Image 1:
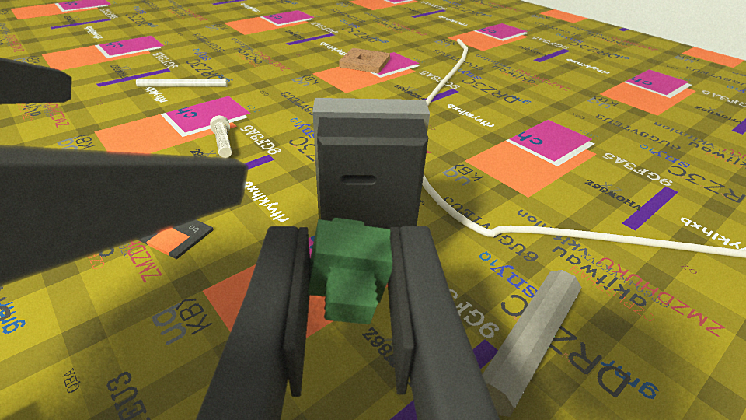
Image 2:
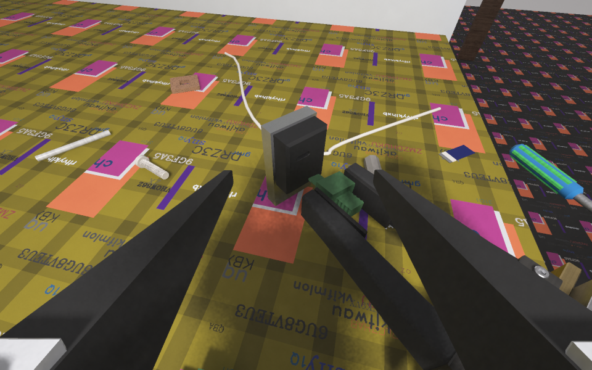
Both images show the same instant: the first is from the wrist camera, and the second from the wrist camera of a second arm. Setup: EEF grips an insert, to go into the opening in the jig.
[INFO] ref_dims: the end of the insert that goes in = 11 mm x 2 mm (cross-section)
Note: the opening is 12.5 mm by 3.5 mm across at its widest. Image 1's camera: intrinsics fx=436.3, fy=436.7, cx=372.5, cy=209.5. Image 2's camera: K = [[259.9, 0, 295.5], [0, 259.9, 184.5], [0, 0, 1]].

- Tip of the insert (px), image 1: [348, 221]
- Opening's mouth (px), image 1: [358, 179]
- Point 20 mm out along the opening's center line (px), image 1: [359, 215]
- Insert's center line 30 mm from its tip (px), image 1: [350, 289]
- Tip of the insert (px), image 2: [313, 176]
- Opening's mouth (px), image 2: [303, 156]
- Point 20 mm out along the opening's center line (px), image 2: [322, 171]
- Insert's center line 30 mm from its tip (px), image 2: [345, 202]
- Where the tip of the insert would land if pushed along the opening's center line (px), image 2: [299, 164]
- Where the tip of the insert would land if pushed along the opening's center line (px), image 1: [348, 193]
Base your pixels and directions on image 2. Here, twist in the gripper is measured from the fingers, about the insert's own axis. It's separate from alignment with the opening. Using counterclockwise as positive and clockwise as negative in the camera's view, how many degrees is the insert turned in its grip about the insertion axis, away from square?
-11°
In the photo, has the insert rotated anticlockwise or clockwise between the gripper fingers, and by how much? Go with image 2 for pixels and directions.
It has rotated 11° clockwise between the fingers.
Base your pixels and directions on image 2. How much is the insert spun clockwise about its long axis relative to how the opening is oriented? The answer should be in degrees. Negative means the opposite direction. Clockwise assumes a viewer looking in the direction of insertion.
+11
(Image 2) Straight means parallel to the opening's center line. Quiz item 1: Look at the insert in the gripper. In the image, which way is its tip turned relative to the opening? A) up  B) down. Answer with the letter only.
B
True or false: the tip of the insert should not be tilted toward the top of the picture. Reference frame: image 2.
False
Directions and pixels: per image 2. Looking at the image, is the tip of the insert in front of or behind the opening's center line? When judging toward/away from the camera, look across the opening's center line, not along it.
Behind
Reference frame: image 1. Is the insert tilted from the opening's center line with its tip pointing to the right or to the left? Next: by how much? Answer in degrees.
Left, 1°
